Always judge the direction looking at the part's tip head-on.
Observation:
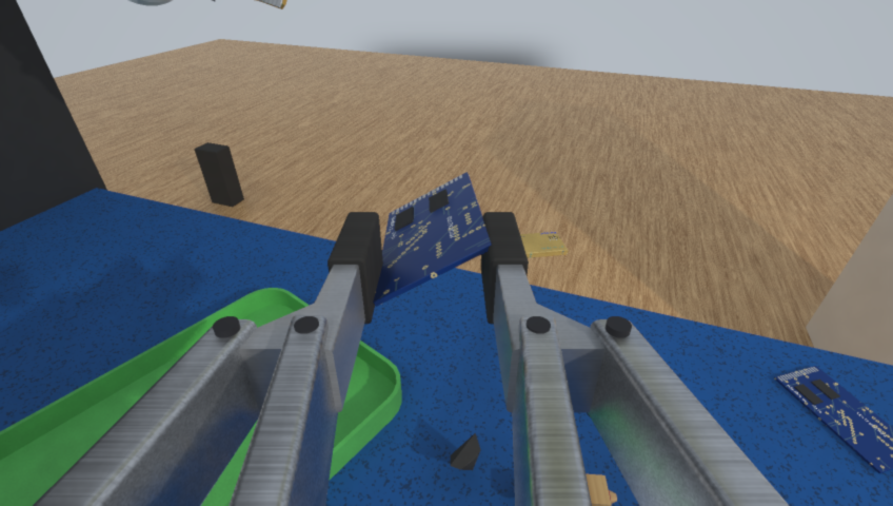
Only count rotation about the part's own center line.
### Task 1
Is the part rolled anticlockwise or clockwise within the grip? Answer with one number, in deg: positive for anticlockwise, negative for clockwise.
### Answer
-28
